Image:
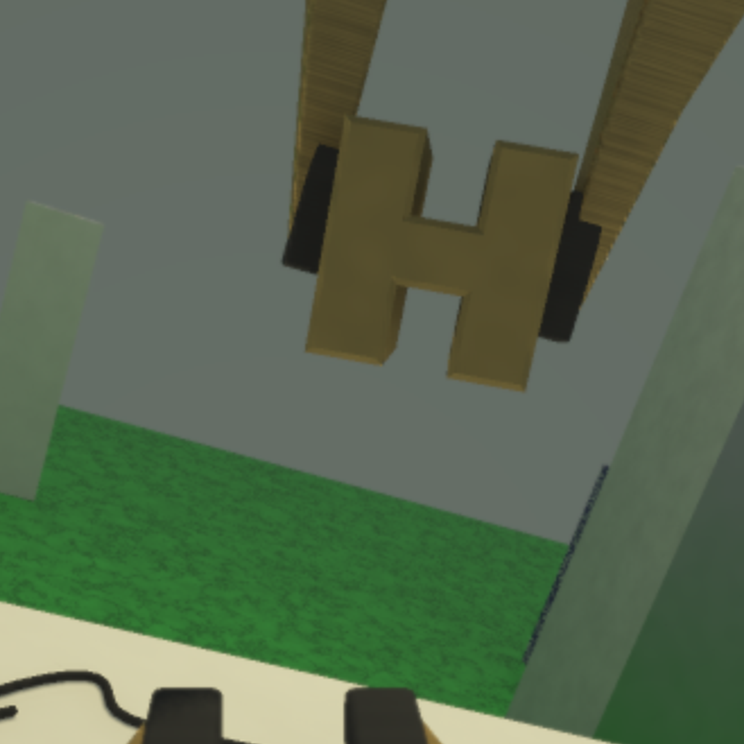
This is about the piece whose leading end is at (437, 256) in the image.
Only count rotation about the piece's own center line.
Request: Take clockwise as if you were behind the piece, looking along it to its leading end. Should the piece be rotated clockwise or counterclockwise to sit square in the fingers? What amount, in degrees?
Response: 6° counterclockwise
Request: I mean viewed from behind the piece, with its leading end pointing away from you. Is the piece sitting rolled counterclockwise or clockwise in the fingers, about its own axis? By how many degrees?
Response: 6° clockwise
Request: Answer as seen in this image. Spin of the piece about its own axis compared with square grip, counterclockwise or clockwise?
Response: counterclockwise
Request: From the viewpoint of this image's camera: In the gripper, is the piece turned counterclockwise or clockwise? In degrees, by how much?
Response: 6° counterclockwise
